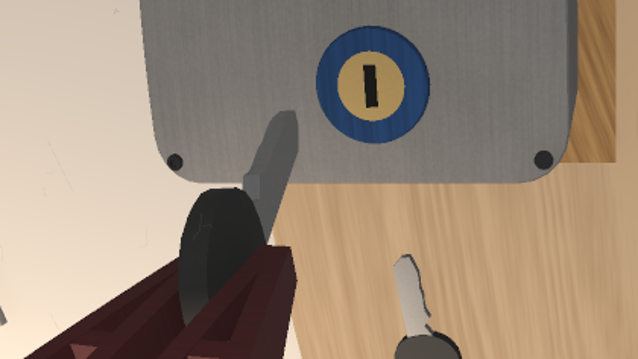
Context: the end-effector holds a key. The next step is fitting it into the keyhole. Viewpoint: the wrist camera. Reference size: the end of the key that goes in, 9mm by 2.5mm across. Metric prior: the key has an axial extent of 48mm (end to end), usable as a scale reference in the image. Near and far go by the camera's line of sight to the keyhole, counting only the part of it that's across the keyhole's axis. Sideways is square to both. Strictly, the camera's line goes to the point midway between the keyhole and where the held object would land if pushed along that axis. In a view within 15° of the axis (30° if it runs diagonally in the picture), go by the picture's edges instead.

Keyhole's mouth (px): [370, 86]
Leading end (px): [289, 117]
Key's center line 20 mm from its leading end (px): [259, 194]
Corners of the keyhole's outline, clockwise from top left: [363, 64], [375, 64], [378, 107], [366, 107]
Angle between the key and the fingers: 15°
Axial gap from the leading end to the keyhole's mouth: 44.2 mm
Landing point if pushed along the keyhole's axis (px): [368, 68]
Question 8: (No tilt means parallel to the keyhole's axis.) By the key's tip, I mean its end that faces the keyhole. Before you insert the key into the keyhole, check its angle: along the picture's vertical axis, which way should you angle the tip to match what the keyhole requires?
Down
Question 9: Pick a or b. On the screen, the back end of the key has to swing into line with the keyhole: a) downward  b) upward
b
